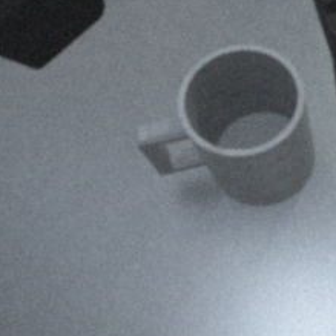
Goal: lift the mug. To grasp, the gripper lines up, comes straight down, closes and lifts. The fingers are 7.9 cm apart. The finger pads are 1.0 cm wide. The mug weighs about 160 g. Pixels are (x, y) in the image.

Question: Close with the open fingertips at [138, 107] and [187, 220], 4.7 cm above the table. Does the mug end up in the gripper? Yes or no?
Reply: Yes
